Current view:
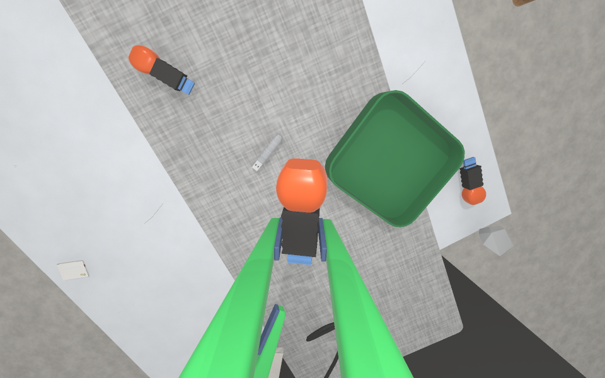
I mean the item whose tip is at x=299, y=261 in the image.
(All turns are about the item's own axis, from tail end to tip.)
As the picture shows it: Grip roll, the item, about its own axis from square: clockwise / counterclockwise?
Clockwise
